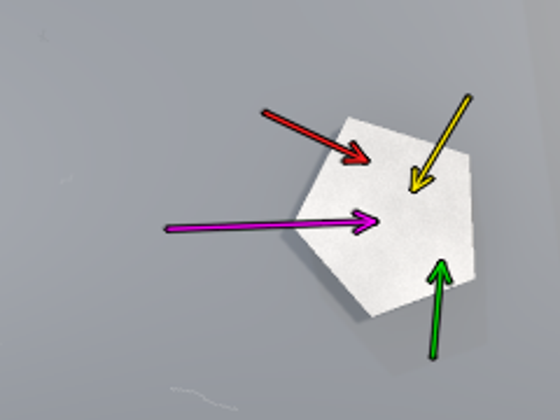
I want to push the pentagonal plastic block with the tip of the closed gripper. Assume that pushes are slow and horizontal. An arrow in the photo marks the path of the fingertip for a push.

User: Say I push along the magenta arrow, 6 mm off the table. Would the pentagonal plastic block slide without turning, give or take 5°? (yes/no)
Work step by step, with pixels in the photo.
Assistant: The push goes from (167, 229) to (374, 221).
In the photo, it goes mostly right.
The center of mass is at (394, 220).
The push's line passes through the center of mass.
Pushing right, through the center of mass, slides it with almost no turn.
Answer: yes
